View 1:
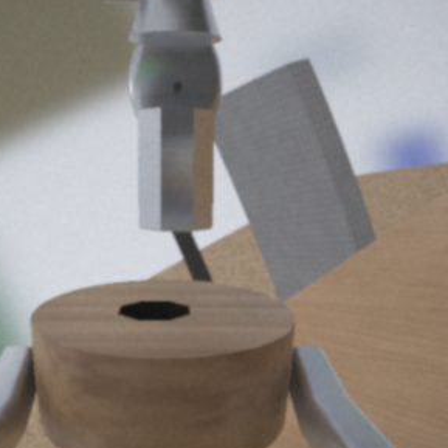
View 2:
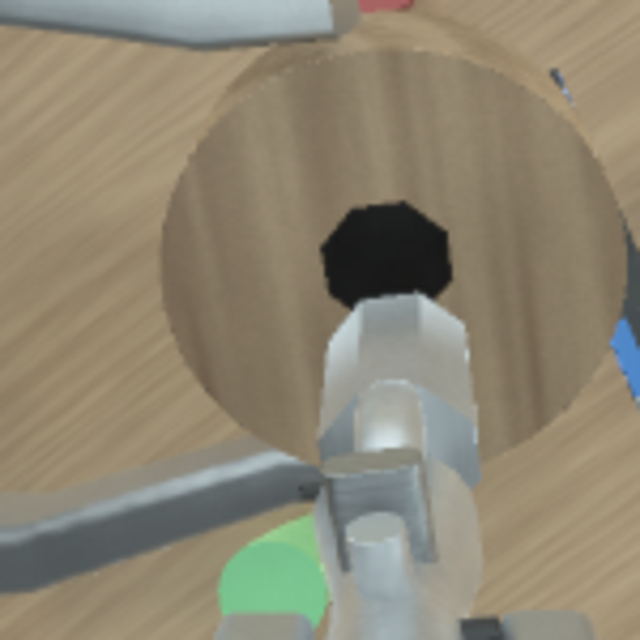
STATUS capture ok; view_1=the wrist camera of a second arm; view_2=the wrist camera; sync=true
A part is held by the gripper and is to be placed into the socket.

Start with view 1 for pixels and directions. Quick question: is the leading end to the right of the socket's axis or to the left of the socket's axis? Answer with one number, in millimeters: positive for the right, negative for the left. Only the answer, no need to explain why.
4.4
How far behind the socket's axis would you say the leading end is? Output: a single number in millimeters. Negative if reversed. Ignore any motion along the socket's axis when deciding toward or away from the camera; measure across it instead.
1.1
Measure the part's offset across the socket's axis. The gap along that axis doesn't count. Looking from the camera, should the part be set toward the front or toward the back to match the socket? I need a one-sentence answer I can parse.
It should be set toward the front.
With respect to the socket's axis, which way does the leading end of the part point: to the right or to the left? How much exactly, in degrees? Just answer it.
0 degrees
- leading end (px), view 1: (175, 227)
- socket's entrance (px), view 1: (154, 310)
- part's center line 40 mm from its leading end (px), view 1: (175, 38)
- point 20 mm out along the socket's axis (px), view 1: (154, 217)
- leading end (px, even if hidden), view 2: (400, 355)
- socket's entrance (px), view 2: (387, 263)
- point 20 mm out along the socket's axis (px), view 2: (385, 328)
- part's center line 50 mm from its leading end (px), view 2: (399, 610)
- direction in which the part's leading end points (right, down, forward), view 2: [0.01, -0.61, 0.79]
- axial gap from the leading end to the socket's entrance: 17.9 mm
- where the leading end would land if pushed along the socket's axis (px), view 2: (400, 295)
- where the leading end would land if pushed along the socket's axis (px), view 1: (174, 308)
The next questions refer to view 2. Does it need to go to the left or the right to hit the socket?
left
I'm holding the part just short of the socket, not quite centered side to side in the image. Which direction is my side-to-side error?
Rightward.
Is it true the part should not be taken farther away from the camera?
Yes
